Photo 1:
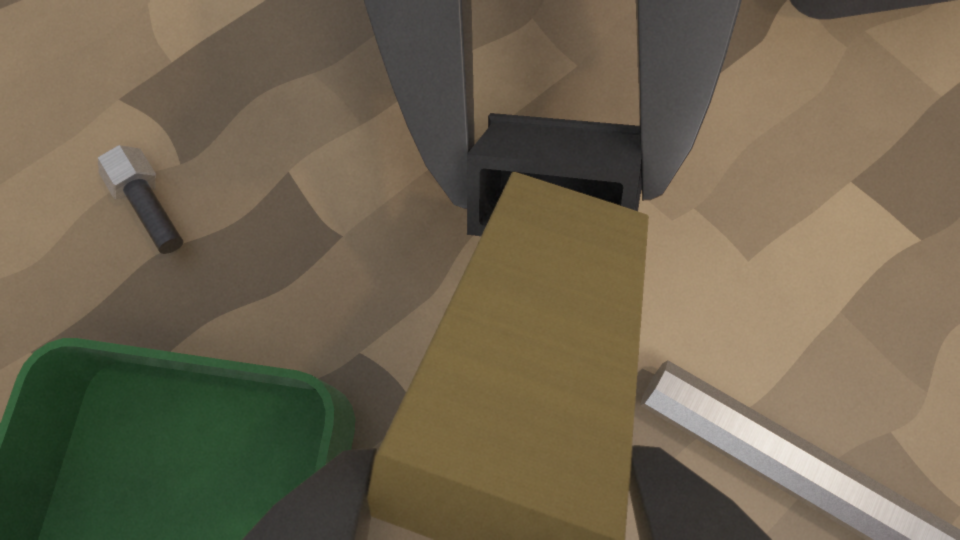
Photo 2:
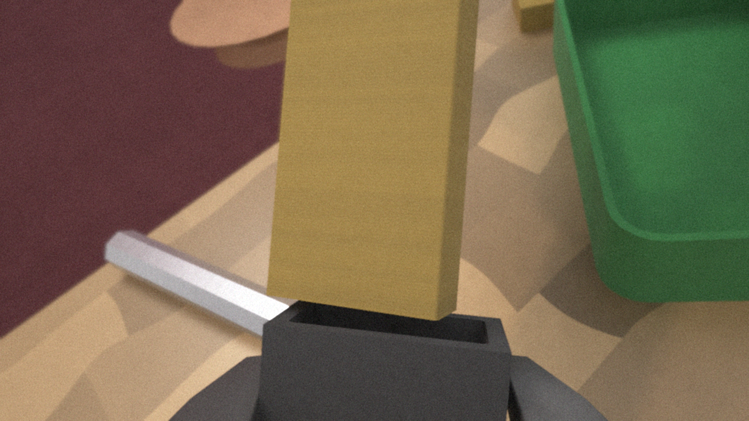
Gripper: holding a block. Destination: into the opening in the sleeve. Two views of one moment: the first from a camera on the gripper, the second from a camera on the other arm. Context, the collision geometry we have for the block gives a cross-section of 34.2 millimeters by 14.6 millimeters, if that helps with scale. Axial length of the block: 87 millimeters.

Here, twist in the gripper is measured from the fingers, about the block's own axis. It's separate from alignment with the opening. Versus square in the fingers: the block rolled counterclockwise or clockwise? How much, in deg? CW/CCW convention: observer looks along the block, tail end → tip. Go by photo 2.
clockwise, 15°
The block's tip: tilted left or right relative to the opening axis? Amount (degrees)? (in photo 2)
left, 1°
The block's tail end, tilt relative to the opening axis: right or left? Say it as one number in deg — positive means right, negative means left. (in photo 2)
1
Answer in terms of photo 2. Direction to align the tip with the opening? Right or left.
right
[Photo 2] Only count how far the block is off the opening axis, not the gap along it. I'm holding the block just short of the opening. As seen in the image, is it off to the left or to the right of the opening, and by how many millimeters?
To the left, 5.9 mm
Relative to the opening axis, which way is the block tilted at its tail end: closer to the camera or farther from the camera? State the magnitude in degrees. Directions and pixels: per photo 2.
farther, 4°
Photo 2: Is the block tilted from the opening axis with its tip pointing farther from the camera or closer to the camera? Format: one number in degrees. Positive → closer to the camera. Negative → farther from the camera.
4
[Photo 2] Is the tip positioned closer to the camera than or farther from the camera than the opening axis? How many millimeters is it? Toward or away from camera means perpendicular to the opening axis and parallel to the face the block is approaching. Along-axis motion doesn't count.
farther, 2.5 mm
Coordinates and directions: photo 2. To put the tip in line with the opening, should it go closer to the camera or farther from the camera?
closer
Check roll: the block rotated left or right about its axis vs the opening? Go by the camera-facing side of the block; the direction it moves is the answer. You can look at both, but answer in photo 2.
left
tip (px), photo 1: (571,218)
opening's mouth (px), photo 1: (548,205)
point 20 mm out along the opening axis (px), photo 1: (534,240)
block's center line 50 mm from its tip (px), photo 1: (535,350)
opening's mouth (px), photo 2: (391,321)
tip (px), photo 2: (361,302)
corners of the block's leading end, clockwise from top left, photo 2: (264,295), (303,288), (457,309), (437,320)
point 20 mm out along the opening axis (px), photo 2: (398,214)
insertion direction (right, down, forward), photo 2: [-0.07, 1.00, 0.05]
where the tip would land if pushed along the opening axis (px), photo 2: (360,315)
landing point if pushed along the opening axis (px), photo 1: (572,214)
